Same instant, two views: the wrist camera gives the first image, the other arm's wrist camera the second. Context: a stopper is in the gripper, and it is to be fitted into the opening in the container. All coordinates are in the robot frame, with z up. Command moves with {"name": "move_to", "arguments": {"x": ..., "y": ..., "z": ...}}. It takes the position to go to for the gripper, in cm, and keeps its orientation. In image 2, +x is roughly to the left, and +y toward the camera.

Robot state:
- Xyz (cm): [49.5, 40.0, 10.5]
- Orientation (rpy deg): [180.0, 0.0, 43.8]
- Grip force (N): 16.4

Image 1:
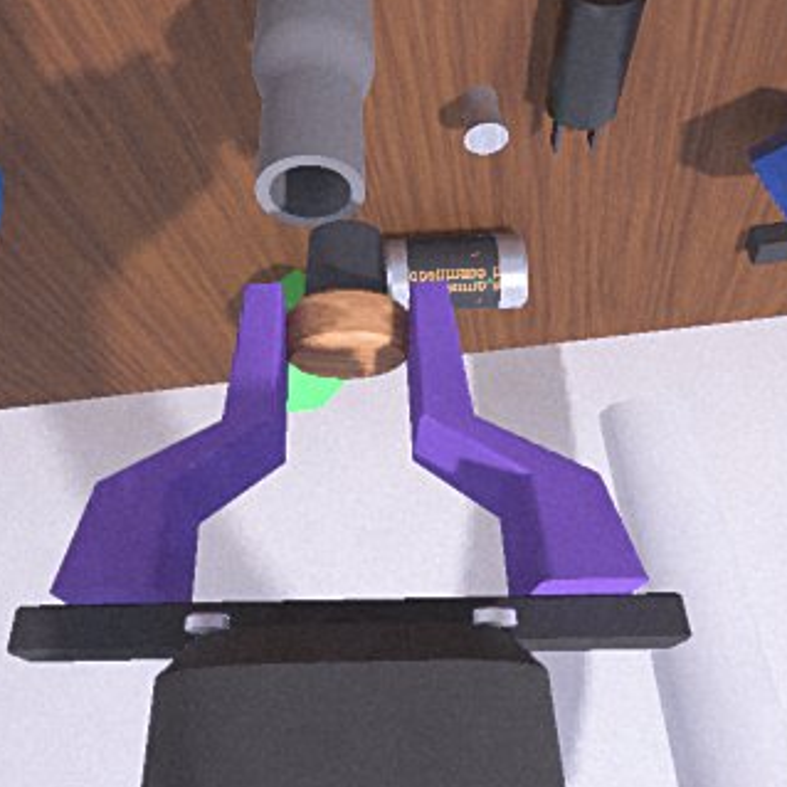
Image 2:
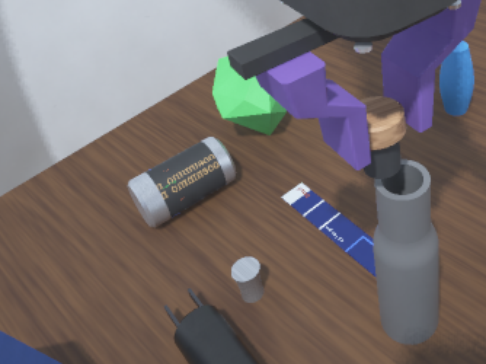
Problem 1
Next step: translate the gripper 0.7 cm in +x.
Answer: {"name": "move_to", "arguments": {"x": 50.2, "y": 40.0, "z": 10.5}}
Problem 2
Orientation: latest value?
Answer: [180.0, 0.0, 43.8]
